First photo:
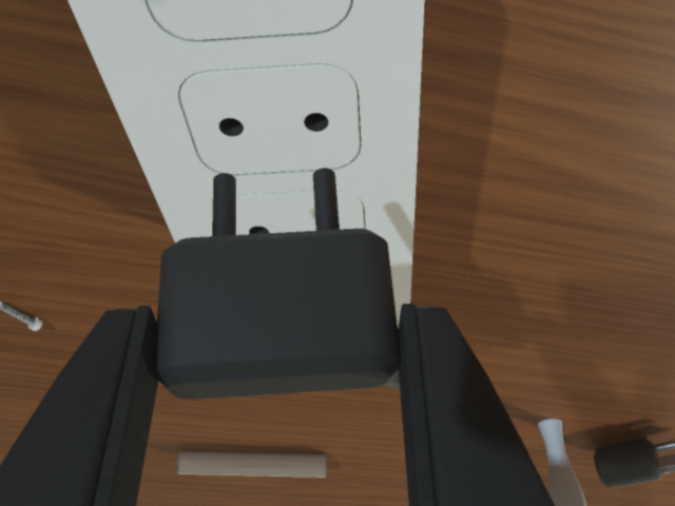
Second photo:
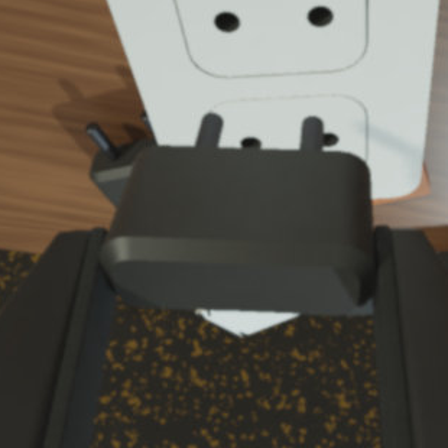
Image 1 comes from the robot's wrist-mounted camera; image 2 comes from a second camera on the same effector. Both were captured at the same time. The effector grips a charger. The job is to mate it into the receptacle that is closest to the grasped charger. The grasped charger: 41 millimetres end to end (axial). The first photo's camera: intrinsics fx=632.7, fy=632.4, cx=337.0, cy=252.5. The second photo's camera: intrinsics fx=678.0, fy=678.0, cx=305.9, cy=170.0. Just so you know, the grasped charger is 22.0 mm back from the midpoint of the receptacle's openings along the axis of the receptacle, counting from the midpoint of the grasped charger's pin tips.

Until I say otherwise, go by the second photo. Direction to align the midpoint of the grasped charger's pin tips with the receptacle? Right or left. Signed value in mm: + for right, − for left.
+1.3
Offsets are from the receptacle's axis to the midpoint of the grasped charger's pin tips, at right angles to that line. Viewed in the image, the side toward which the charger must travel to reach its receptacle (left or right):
Right
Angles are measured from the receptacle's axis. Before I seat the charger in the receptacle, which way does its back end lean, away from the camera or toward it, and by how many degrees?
Toward the camera, by 11 degrees.
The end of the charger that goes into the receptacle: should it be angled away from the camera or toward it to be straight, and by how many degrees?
Toward the camera, 11°
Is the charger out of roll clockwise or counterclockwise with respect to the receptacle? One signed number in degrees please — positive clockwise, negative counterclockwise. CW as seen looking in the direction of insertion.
+4
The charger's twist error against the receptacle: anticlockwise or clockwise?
The twist error is clockwise.
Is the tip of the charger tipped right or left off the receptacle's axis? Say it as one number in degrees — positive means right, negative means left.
+4
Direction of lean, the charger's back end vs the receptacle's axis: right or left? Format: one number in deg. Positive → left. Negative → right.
+4
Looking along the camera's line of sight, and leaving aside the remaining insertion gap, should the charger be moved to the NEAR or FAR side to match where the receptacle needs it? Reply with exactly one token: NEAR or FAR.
NEAR
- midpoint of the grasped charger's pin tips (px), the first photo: [274, 175]
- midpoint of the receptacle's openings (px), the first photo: [273, 124]
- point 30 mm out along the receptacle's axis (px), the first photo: [266, 229]
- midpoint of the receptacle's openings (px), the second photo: [273, 19]
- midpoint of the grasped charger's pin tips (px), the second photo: [262, 121]
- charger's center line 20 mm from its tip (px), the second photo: [251, 191]
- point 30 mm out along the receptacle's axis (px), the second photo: [269, 128]
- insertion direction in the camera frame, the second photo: [-0.01, -0.77, 0.63]
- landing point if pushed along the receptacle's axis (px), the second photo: [266, 45]
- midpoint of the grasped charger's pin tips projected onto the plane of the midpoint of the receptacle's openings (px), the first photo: [279, 100]
